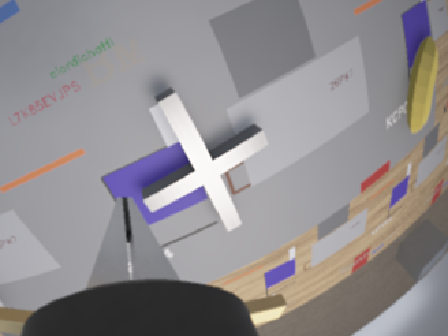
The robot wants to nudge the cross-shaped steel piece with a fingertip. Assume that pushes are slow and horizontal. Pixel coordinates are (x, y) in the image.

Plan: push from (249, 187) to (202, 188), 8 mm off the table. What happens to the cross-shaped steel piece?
It slides, and turns clockwise by about 20° (seen from above).
